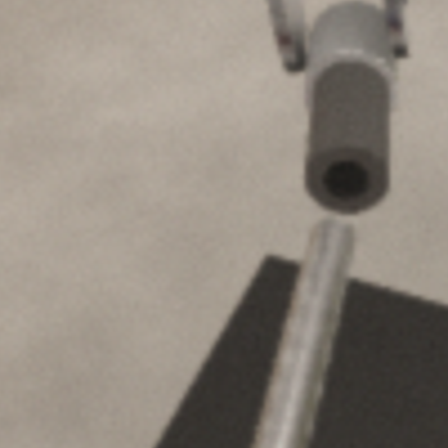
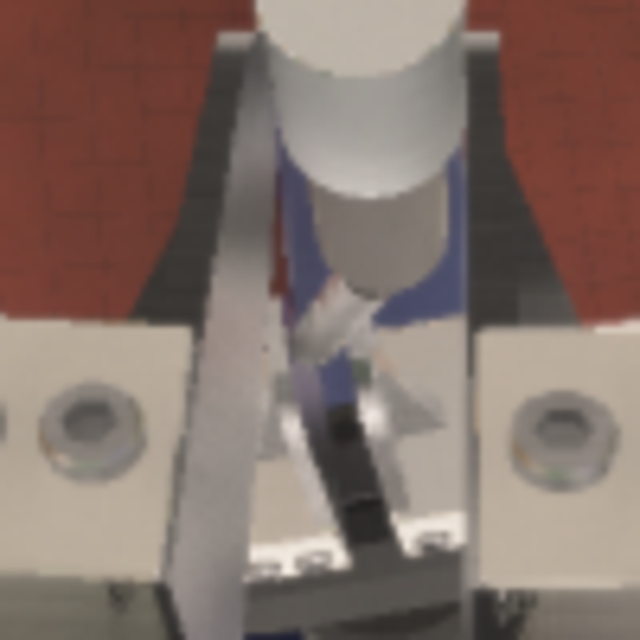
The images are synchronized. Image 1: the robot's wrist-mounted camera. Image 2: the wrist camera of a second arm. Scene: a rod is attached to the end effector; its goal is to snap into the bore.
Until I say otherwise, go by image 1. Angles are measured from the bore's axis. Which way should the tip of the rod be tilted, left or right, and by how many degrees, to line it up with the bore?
Left, 8.1 degrees

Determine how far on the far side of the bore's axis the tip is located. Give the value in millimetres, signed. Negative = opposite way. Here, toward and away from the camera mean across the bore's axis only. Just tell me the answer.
1.2

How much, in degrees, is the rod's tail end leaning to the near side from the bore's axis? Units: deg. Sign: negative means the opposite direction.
-13.1
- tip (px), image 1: (334, 233)
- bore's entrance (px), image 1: (346, 180)
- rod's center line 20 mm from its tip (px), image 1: (305, 349)
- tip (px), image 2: (371, 270)
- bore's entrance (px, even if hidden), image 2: (382, 235)
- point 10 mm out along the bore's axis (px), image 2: (386, 272)
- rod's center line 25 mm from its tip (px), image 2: (342, 307)
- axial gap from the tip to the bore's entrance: 11.8 mm
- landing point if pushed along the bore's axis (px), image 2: (366, 226)
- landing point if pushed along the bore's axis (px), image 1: (336, 187)

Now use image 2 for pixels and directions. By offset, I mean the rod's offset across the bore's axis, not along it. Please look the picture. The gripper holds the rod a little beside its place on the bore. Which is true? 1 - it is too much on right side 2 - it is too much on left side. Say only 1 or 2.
2
